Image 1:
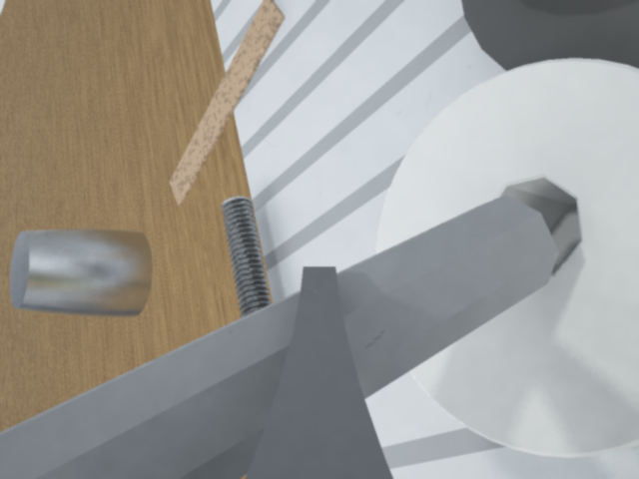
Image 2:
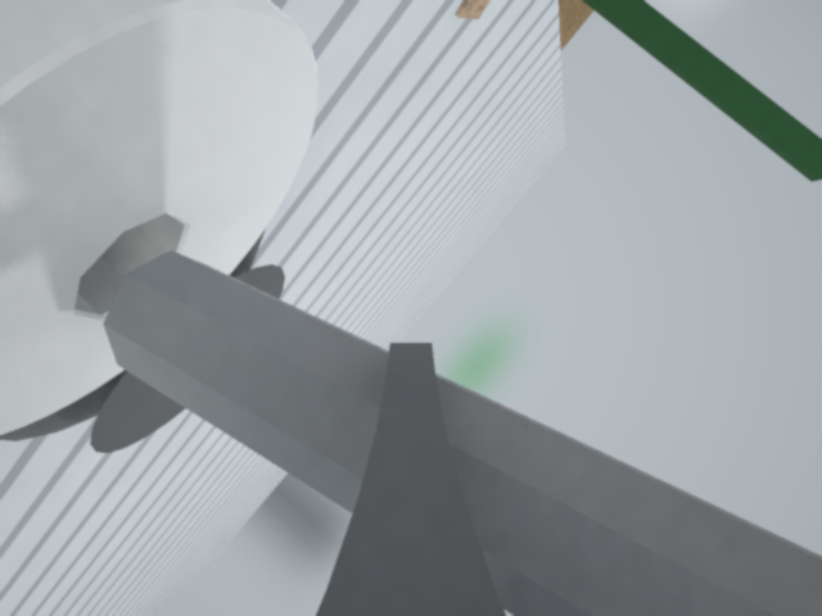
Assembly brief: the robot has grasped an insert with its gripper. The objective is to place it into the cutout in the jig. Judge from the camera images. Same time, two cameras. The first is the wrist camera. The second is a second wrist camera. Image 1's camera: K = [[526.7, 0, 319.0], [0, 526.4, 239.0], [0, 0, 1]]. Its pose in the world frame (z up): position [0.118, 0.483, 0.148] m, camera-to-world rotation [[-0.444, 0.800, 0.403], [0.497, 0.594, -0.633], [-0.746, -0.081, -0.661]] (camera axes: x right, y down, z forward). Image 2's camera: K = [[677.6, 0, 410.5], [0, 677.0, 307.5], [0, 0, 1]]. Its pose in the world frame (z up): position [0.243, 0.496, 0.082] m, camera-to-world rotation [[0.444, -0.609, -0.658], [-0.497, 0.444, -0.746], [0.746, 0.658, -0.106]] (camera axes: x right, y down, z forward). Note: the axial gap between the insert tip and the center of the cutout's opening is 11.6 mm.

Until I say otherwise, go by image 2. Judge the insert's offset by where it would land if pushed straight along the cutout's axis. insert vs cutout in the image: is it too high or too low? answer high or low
low
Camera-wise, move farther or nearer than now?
Farther
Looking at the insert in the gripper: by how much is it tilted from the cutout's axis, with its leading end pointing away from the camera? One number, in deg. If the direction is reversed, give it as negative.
+26
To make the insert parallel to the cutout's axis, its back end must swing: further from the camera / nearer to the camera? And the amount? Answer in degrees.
26° further
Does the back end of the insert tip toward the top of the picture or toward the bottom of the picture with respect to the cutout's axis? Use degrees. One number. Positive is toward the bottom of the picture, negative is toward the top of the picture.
-10
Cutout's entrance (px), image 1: (528, 227)
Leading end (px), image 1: (512, 243)
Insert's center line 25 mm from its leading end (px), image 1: (431, 287)
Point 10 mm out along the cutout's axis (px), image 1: (507, 223)
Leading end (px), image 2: (163, 312)
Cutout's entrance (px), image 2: (134, 267)
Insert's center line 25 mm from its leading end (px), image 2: (266, 369)
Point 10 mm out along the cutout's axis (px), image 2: (173, 303)
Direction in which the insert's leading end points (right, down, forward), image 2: [-0.81, -0.35, 0.46]
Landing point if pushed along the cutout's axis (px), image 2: (116, 269)
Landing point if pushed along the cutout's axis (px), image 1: (536, 246)
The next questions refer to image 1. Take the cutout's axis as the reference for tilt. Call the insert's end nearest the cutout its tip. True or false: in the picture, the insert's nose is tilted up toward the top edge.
True
